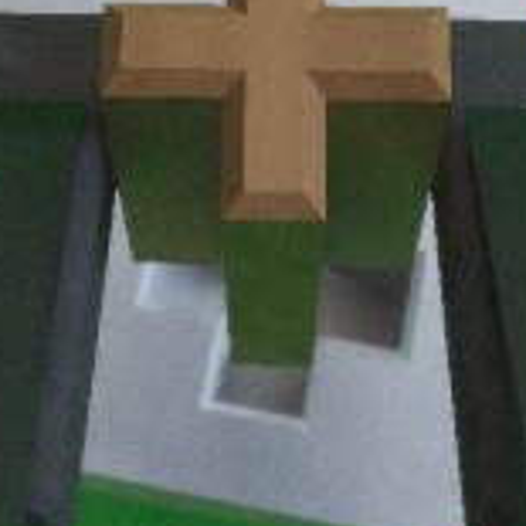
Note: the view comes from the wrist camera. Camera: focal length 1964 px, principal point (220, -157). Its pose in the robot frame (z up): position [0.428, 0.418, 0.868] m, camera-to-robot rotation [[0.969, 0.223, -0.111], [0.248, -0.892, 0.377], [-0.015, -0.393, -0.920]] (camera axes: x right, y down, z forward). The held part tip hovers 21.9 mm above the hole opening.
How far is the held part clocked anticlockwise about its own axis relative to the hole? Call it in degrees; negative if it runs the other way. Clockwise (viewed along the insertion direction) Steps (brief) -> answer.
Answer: Across its tip, its midline runs from (152, 229) to (393, 233)
Matched to the hole, that would run from (155, 209) to (391, 254)
So it's rolled about 10° anticlockwise
Answer: +10

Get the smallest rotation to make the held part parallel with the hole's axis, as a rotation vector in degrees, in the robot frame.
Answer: [5, 2, 0]

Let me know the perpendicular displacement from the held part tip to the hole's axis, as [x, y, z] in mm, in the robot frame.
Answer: [0.4, 1.6, 0.0]

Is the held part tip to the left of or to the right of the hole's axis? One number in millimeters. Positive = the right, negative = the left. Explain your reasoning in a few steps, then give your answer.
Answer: Tip at (272, 231), hole at (281, 279)
Gap along the axis ≈ 21.9 mm
Pushed straight in, it lands at (269, 300)
Its miss has a component of 12.1 px to the left
Scale that way ≈ 14.77 px/mm
Offset = 12.1 / 14.77 = 0.8 mm
Answer: -0.8

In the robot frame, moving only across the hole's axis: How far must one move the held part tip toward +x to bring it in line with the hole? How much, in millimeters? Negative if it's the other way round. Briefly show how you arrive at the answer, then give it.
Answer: Move to the right ≈ 0.8 mm, along [0.97, 0.25, 0.00]
Move toward the bottom of the picture ≈ -1.4 mm, along [0.25, -0.97, 0.00]
x: 0.8 × 0.97 + -1.4 × 0.25 = 0.4 mm
Answer: +0.4

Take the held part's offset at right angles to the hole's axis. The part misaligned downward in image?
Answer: Yes

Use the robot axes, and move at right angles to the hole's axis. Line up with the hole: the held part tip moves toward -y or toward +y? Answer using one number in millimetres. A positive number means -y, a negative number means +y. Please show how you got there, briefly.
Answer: Move to the right ≈ 0.8 mm, along [0.97, 0.25, 0.00]
Move toward the bottom of the picture ≈ -1.4 mm, along [0.25, -0.97, 0.00]
y: 0.8 × 0.25 + -1.4 × -0.97 = 1.6 mm
Answer: -1.6

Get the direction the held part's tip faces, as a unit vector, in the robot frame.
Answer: [0.03, -0.09, -1.00]

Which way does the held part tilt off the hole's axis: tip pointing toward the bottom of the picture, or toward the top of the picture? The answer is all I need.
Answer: down
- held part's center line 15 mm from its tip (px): (274, 142)
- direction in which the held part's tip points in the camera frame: [0.02, 0.47, 0.88]
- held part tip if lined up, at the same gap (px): (286, 207)
